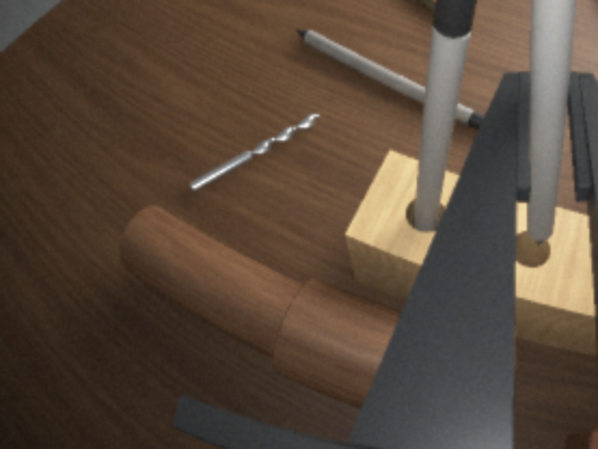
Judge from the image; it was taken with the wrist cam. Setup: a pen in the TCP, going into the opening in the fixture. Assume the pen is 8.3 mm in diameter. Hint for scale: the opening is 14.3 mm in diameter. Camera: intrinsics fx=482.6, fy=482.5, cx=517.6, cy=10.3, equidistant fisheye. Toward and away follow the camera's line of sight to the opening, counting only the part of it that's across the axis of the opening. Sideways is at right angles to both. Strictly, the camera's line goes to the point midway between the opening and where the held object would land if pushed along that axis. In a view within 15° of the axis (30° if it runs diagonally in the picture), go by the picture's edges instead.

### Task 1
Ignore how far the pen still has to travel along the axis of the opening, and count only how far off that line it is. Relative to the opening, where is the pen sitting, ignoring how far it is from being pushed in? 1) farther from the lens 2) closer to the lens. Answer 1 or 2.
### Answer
2
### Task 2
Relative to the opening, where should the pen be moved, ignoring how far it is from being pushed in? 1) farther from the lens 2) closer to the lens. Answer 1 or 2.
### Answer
1
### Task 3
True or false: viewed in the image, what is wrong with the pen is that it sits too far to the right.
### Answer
True
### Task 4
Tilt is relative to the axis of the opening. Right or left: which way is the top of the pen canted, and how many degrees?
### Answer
Left, 12 degrees
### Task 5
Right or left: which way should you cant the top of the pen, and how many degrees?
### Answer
Right, 12 degrees
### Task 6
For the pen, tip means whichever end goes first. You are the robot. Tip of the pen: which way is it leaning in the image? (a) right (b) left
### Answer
a
